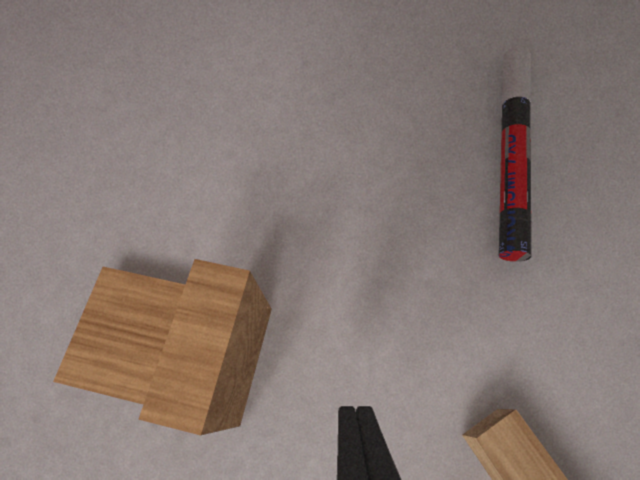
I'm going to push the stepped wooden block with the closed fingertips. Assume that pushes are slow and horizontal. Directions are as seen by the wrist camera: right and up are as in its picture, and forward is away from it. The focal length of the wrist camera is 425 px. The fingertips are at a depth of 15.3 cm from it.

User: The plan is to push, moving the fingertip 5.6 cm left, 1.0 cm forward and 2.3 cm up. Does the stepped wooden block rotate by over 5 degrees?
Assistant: No

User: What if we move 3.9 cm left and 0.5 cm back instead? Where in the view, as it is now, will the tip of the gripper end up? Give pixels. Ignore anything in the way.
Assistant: [243, 432]

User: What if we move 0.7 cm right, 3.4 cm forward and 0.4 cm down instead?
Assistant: [364, 402]

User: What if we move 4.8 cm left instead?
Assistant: [222, 425]

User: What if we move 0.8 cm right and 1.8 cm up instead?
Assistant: [377, 375]

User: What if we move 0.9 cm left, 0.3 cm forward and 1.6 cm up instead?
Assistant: [330, 379]

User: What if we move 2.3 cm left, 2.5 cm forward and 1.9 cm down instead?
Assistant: [295, 445]

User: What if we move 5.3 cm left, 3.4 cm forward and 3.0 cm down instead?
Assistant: [228, 459]
